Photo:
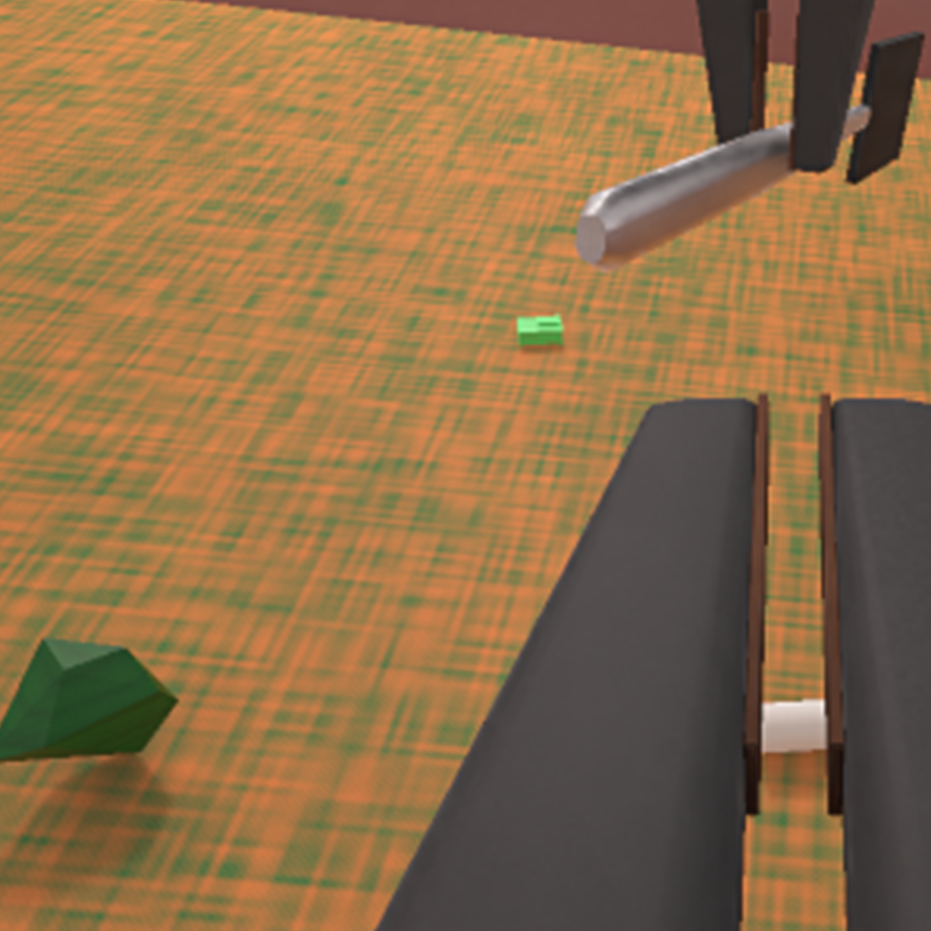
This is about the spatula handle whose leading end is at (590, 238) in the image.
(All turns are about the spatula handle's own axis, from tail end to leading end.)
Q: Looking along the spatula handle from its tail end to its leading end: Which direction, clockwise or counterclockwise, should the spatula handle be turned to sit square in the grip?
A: clockwise
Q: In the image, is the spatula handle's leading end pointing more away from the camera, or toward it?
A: toward
